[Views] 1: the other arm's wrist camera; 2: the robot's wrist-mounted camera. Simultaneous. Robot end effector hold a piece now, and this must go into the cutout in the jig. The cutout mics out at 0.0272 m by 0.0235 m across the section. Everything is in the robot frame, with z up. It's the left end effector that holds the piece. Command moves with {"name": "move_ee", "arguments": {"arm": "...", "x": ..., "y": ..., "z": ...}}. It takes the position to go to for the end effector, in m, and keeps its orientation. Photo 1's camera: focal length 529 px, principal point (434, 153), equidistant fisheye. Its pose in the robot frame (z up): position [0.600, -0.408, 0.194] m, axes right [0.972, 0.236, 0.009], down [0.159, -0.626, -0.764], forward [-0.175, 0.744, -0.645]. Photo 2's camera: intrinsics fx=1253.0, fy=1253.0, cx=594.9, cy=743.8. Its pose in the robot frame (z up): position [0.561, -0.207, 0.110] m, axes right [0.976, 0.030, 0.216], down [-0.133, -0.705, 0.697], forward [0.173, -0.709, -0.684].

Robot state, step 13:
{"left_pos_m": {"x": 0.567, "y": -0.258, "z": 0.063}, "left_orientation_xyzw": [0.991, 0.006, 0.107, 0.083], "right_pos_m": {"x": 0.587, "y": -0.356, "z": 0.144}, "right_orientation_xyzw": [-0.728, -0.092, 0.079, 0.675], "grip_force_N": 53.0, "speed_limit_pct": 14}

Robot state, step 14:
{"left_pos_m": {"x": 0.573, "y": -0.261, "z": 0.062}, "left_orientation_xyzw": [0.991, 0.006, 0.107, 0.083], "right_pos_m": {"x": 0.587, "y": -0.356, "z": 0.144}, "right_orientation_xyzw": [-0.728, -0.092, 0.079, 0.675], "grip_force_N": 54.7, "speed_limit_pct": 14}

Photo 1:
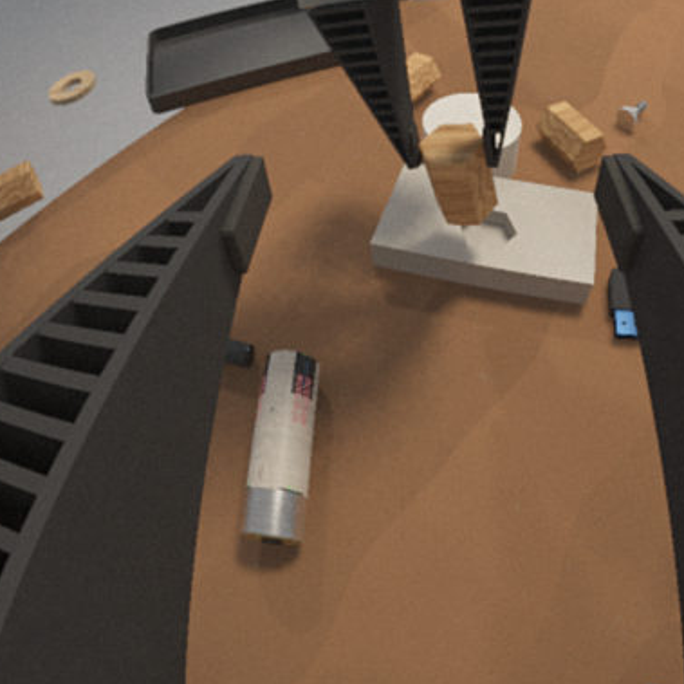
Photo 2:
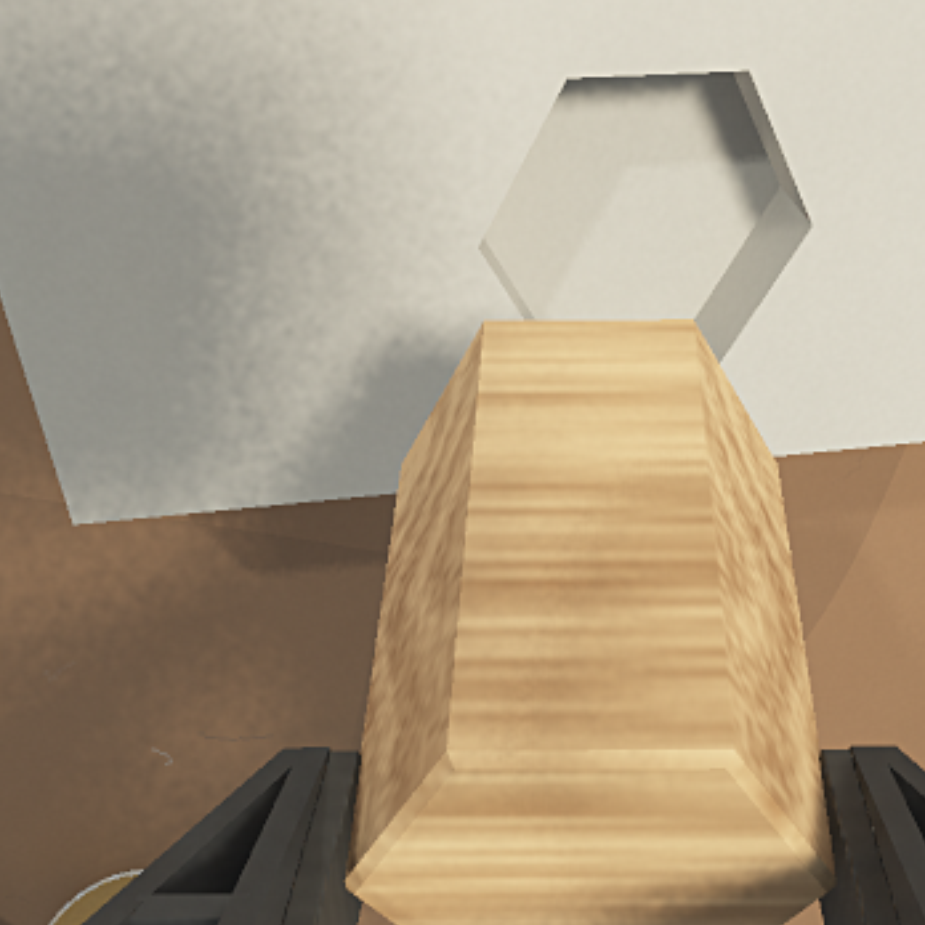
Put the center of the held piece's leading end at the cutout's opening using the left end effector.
{"name": "move_ee", "arguments": {"arm": "left", "x": 0.582, "y": -0.254, "z": 0.042}}

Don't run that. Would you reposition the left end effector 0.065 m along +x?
{"name": "move_ee", "arguments": {"arm": "left", "x": 0.638, "y": -0.261, "z": 0.062}}
